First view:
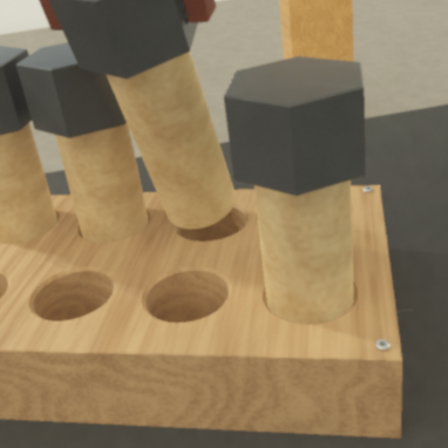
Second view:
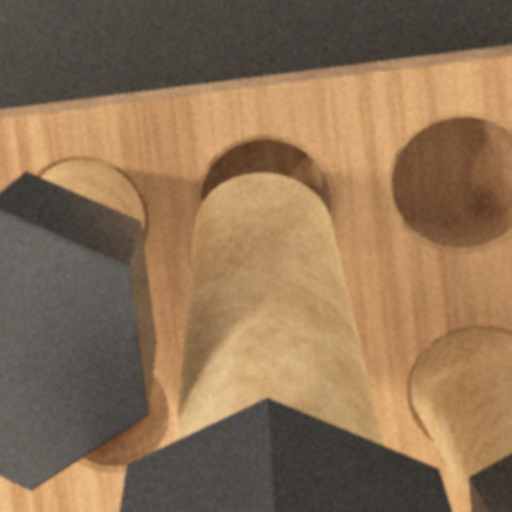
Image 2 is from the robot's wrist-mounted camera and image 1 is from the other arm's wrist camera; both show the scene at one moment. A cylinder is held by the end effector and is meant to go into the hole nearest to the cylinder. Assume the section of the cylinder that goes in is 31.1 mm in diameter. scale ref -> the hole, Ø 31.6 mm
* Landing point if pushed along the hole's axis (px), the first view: (204, 225)

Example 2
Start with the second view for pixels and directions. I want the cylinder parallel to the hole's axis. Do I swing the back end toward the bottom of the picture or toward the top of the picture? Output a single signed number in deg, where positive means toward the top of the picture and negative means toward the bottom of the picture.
16

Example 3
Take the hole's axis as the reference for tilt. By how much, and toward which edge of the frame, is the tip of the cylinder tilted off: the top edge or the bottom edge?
16° toward the top edge

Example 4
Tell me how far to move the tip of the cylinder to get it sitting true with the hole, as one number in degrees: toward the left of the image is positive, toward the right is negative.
3°

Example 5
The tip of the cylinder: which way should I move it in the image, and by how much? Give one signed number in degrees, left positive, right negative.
3°
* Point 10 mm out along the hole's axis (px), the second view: (269, 213)

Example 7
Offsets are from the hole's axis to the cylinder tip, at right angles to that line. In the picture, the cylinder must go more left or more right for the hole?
More right

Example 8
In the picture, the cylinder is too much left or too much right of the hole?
Too much left
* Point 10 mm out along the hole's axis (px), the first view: (207, 201)
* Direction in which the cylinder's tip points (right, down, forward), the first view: [0.24, 0.72, 0.66]
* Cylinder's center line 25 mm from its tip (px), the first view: (184, 159)
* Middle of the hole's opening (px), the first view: (210, 220)
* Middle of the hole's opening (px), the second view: (265, 203)
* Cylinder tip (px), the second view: (261, 233)
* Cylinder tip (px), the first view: (200, 202)

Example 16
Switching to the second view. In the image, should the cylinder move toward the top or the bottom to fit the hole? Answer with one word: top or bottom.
top

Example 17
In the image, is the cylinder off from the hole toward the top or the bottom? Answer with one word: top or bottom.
bottom
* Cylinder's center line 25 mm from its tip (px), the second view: (266, 296)
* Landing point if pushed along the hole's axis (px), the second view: (257, 220)
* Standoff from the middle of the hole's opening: 11.7 mm

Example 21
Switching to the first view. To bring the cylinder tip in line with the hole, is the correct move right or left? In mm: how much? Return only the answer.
3.3 mm right
